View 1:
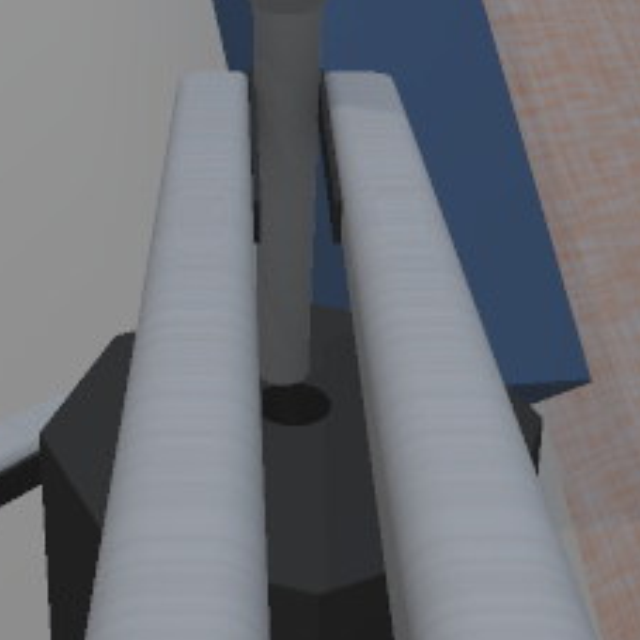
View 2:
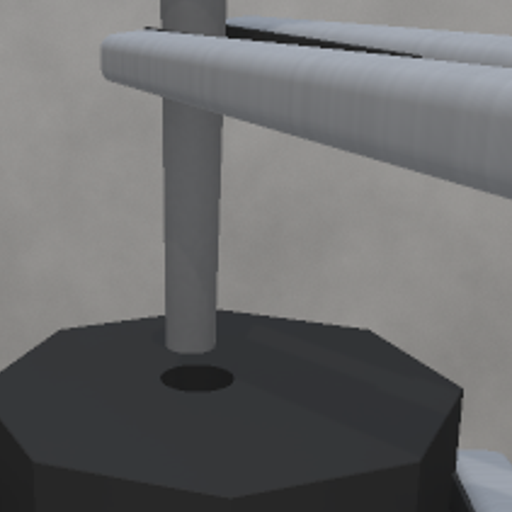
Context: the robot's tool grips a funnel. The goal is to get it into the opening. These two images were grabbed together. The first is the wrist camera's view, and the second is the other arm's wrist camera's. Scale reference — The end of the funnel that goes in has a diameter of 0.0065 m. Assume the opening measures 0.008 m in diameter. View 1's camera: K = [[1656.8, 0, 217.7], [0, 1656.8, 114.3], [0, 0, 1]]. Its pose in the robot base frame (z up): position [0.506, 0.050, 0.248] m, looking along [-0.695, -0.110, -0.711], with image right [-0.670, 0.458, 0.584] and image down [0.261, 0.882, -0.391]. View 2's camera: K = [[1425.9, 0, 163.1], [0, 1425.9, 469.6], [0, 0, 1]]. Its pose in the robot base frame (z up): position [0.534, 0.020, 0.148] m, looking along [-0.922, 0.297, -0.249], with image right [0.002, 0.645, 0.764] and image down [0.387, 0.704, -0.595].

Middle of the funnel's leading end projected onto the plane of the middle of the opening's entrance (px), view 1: [282, 404]
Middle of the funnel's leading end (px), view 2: [190, 344]

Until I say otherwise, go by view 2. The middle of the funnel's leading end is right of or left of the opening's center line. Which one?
Left

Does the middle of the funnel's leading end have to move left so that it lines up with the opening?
No

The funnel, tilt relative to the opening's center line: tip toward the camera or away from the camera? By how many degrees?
0.0 degrees
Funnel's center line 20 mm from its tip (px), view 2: [192, 155]
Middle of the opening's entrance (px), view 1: [292, 404]

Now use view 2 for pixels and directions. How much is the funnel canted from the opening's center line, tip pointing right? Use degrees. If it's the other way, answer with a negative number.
0.0
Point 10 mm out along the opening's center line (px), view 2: [198, 288]
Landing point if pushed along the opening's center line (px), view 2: [190, 380]
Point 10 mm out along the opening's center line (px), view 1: [294, 320]
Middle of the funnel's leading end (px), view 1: [282, 371]
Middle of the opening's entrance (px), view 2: [197, 378]
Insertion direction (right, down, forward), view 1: [0.00, 0.91, 0.41]

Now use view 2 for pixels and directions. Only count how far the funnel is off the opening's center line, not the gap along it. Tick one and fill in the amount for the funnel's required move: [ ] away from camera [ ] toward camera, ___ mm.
Away from camera, 1 mm

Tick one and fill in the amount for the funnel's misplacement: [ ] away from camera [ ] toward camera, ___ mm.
Toward camera, 1 mm
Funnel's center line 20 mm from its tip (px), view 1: [285, 196]
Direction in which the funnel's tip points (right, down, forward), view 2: [0.00, 0.90, 0.43]
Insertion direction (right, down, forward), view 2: [0.00, 0.90, 0.43]

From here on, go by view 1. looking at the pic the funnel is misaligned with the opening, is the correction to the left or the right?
to the right
